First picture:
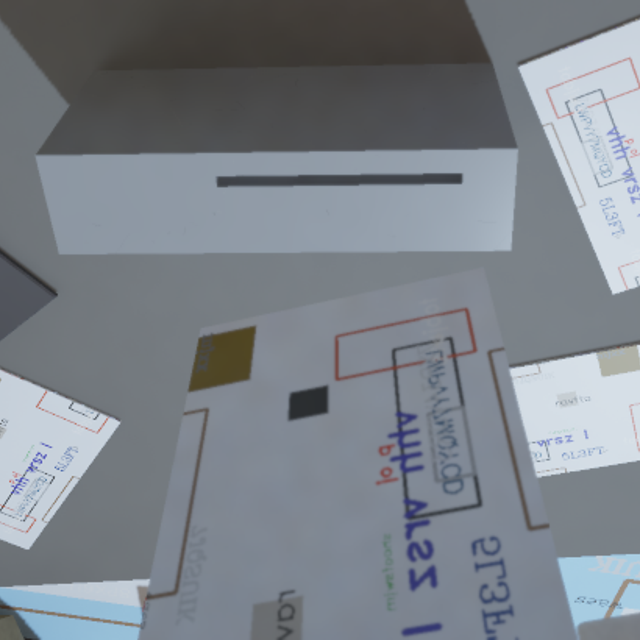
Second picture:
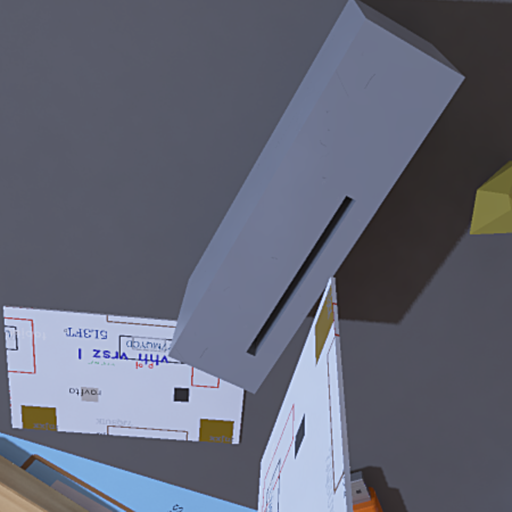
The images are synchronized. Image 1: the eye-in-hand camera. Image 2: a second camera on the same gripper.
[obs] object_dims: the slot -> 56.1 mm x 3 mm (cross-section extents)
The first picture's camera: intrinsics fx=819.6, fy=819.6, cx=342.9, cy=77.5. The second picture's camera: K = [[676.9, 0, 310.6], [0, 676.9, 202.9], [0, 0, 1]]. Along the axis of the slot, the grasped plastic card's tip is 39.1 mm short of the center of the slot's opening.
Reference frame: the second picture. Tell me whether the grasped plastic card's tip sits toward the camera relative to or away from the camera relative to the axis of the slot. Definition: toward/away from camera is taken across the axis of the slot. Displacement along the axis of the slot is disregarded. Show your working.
The second picture: tip at (295, 375), slot at (298, 280)
The first picture: tip at (340, 299), slot at (338, 180)
Let g be the gap along the axis, d the offset away from the second picture's camera, and s the offset to the right in the second picture
s ≈ -1.0 mm
In the second picture it looks 21.0 mm out along the axis: 0.5 g + 0.86 d = 21.0
In the first picture it looks 21.8 mm out along the axis: 0.56 g - 0.48 d - 0.68 s = 21.8
Solving: g = 39.1 mm, d = 1.7 mm
Answer: away

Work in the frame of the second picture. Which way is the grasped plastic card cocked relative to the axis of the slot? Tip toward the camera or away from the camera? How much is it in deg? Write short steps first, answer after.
If it were straight, the grasped plastic card would be seen about 38° from end-on
It's seen about 40° from end-on
Its tail end leans 40 - 38 = 2° away from the camera, so its tip points toward the camera
Answer: toward, 2°

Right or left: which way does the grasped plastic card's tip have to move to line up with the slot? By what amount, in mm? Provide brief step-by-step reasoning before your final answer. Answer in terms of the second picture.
Tip at (295, 375), slot at (298, 280)
Gap along the axis ≈ 39.1 mm
Pushed straight in, it lands at (294, 285)
Its miss has a component of 3.5 px left
Scale that way ≈ 3.65 px/mm
Offset = 3.5 / 3.65 = 1.0 mm
Answer: right, 1.0 mm

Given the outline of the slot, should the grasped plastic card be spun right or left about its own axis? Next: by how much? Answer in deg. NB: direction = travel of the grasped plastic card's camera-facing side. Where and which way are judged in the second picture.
right, 13°
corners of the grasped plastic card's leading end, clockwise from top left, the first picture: (207, 326), (476, 268), (477, 272), (209, 329)
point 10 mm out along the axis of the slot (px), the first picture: (336, 206)
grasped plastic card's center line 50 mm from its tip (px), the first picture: (343, 562)
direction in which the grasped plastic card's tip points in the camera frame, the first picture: [-0.01, -0.44, 0.90]
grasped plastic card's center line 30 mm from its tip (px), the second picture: (293, 486)
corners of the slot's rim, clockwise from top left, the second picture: (346, 195), (356, 200), (255, 356), (245, 352)
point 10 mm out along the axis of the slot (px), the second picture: (298, 299)
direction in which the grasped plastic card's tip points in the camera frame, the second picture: [-0.01, -0.44, 0.90]
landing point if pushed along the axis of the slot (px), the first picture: (346, 180)
